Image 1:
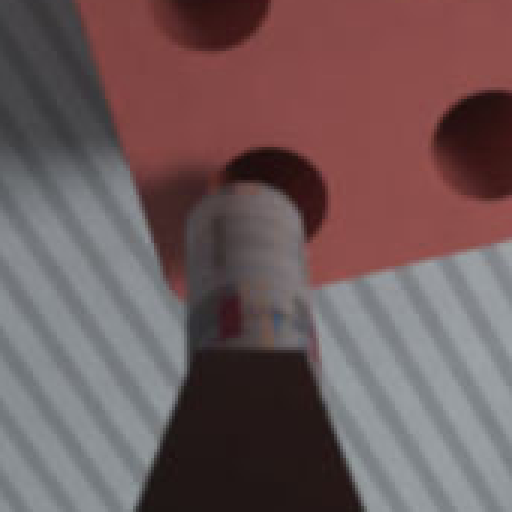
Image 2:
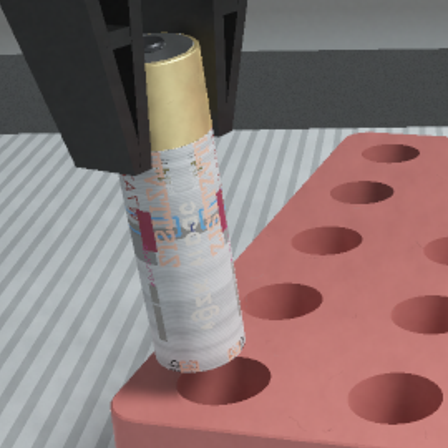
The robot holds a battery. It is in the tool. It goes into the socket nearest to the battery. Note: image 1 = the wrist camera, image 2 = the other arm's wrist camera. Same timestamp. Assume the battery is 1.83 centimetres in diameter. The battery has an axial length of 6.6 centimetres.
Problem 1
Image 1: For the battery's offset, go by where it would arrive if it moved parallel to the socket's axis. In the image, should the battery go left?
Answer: No
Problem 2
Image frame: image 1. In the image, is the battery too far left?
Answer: Yes
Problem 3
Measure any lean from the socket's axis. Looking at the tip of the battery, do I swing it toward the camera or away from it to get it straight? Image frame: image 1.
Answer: Away
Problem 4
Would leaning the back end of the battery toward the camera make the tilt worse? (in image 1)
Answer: No
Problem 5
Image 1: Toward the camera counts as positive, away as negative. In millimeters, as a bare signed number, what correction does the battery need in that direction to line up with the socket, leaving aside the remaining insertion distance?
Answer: 1
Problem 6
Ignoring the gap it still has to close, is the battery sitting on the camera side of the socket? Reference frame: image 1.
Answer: No
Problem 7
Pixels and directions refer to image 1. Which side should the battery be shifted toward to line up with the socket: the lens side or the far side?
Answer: the lens side
